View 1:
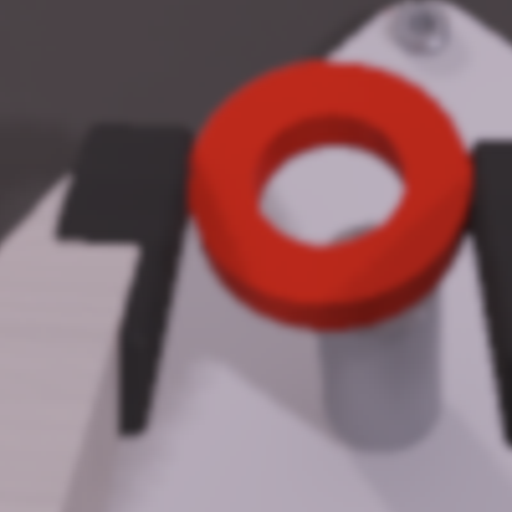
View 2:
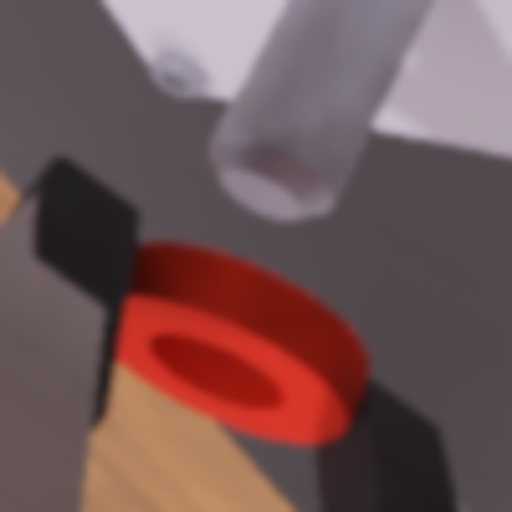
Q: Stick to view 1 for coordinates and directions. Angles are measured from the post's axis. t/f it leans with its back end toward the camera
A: true
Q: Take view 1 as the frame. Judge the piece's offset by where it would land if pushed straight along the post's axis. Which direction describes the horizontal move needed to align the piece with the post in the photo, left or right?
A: Right
